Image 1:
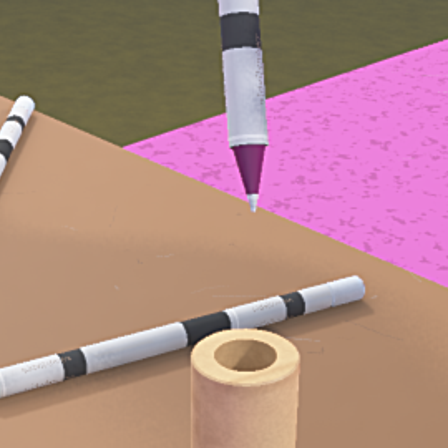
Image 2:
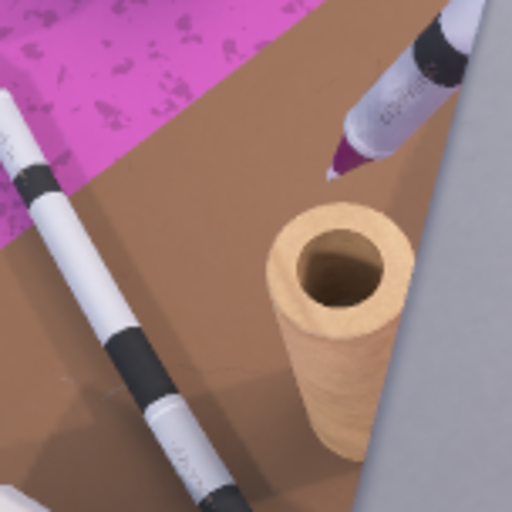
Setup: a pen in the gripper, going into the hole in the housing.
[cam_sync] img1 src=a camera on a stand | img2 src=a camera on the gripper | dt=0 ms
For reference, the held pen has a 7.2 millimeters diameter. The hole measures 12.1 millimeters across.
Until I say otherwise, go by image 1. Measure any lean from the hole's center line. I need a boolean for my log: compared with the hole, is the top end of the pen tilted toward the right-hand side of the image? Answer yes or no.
no
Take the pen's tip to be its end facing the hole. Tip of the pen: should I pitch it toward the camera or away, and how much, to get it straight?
Away, 30°
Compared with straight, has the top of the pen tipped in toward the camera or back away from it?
It has tipped 30 degrees back away from the camera.
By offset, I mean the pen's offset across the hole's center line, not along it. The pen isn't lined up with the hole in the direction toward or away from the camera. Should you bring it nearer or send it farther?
Nearer
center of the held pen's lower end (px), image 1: (253, 211)
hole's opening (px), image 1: (245, 355)
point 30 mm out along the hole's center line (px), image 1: (249, 212)
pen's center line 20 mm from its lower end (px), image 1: (245, 102)
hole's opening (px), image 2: (340, 268)
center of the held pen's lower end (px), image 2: (328, 177)
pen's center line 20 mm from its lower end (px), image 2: (402, 99)
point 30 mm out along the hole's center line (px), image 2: (319, 170)
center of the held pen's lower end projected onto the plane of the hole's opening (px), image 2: (348, 273)
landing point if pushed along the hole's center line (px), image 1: (249, 352)
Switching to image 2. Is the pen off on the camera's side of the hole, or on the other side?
the camera's side
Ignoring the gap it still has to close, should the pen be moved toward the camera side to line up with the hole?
No
